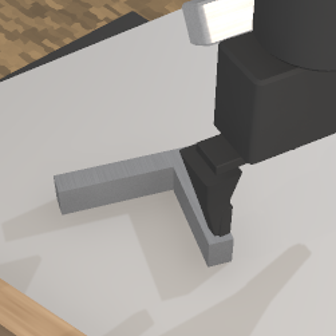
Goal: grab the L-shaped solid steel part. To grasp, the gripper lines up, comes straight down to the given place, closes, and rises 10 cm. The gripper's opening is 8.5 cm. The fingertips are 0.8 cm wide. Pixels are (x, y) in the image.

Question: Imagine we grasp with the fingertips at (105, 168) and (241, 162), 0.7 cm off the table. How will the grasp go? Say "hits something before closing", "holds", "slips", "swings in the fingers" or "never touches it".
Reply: slips
